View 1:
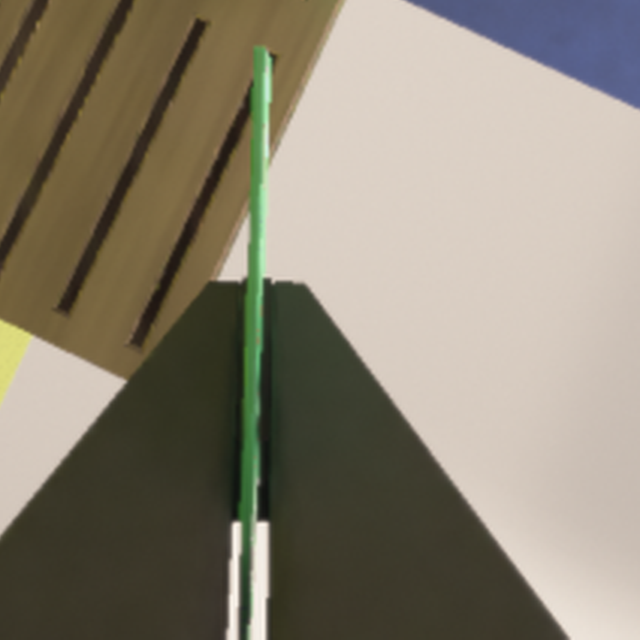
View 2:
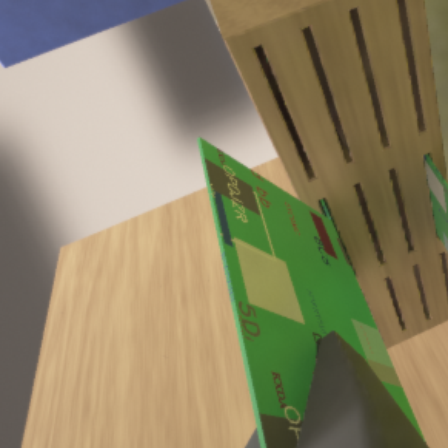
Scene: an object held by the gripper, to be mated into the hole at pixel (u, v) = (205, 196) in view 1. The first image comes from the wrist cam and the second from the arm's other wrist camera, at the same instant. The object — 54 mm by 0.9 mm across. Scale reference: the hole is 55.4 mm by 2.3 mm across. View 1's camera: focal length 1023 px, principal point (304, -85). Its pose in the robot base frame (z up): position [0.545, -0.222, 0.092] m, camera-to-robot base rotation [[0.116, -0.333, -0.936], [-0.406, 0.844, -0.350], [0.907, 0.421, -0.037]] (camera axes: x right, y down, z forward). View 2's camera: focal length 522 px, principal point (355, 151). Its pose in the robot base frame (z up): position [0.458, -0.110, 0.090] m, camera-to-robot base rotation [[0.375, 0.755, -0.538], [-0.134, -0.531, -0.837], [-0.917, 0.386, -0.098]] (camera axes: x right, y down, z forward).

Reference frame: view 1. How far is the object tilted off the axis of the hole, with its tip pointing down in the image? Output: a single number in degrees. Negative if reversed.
0
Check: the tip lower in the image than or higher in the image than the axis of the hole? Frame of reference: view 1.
Lower
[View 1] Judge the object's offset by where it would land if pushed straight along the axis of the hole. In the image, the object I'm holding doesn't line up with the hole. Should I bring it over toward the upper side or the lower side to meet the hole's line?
upper
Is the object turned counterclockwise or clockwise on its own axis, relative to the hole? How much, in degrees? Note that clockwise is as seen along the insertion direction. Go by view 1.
Counterclockwise, 24°
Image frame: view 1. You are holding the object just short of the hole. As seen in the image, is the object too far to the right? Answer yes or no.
Yes
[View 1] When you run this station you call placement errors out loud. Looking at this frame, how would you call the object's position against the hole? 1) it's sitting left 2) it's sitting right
2
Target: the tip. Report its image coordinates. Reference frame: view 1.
(263, 233)
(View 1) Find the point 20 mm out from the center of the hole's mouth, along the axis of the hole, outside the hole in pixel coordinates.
(196, 211)
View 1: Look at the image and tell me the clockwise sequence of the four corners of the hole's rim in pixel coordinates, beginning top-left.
(265, 50), (277, 55), (141, 349), (129, 343)
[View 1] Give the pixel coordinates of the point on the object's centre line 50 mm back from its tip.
(257, 306)
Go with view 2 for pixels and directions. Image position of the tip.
(272, 184)
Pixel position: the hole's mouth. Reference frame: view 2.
(289, 121)
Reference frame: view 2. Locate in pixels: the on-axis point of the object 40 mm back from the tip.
(313, 304)
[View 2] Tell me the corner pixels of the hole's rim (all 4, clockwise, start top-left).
(254, 49), (262, 46), (316, 177), (309, 180)
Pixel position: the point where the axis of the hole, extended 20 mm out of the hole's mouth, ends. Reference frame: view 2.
(306, 164)
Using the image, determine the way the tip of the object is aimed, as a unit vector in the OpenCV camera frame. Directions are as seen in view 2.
[-0.34, -0.63, 0.70]
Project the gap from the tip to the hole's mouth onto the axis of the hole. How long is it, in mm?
20.8 mm
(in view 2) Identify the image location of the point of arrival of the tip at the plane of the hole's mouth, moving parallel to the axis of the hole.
(257, 138)
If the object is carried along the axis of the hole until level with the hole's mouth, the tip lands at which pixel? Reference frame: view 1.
(264, 215)
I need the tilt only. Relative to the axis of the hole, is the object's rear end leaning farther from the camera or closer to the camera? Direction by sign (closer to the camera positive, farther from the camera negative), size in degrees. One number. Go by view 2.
0
